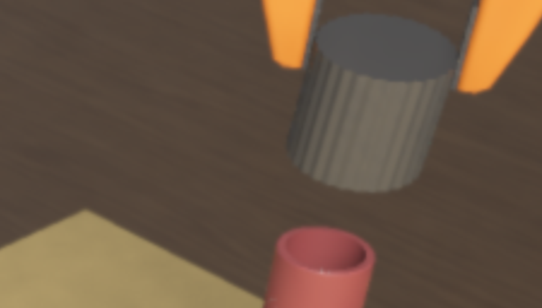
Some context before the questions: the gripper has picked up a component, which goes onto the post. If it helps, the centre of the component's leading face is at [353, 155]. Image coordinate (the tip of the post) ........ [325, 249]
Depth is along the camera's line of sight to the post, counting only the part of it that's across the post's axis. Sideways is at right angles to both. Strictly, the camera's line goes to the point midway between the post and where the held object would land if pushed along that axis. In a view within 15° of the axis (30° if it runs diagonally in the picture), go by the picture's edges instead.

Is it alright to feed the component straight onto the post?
No. Tilt the component's back end 3 degrees left and 4 degrees away from the camera, pivoting on its leading end. Shift the component 1 mm left and 5 mm towards the camera. Then slide it straight on.
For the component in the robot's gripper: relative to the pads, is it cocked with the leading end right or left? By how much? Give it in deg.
3 degrees left
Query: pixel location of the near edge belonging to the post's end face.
[320, 272]
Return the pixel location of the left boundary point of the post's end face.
[277, 241]
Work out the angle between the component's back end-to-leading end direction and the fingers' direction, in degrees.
5
